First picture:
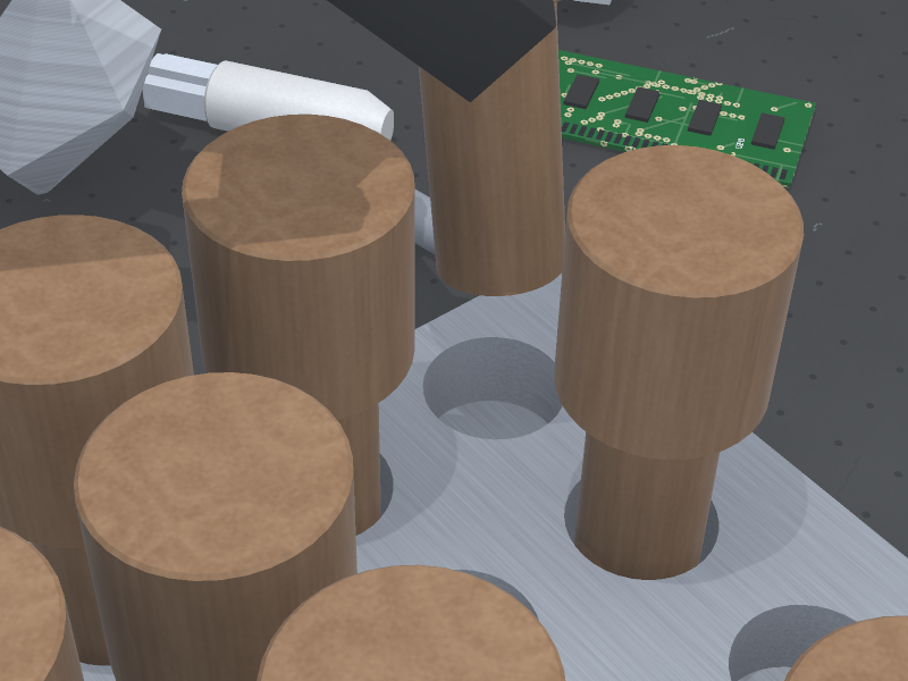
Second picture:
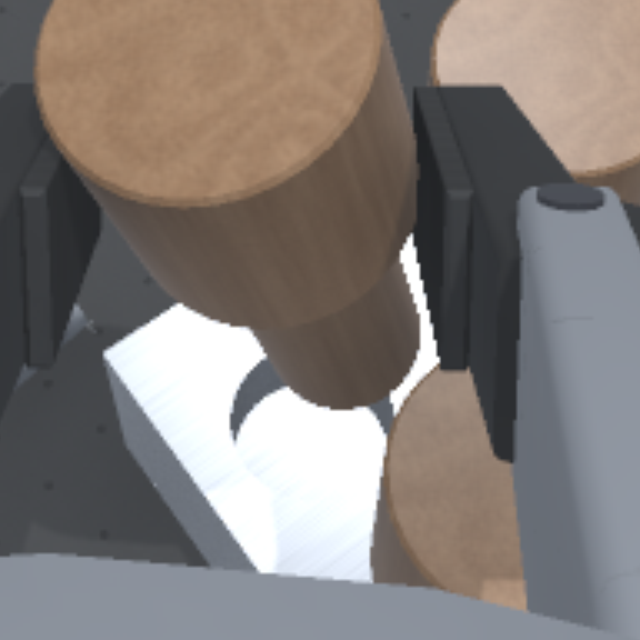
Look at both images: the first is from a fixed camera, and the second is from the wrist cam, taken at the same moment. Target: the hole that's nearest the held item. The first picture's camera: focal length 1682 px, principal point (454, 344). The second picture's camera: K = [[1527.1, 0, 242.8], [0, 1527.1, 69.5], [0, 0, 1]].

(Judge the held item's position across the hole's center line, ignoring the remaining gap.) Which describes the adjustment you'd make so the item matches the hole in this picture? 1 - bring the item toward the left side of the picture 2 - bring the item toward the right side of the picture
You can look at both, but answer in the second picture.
1
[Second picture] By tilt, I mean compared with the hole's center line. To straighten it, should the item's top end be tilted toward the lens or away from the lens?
Away from the lens, 5 degrees.
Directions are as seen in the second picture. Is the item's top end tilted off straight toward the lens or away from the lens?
Toward the lens, 5 degrees.
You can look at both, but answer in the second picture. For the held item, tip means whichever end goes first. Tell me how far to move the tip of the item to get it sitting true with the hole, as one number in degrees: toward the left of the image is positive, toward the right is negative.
11°
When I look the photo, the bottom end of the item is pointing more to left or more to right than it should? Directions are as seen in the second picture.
right
